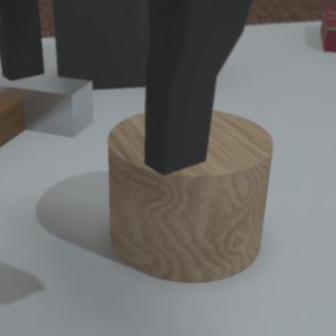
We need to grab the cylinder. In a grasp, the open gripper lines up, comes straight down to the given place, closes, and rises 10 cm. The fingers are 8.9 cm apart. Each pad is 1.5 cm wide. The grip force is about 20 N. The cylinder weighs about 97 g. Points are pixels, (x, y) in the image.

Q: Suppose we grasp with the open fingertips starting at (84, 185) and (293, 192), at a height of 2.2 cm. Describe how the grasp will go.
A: It's held firmly, and lifts cleanly.
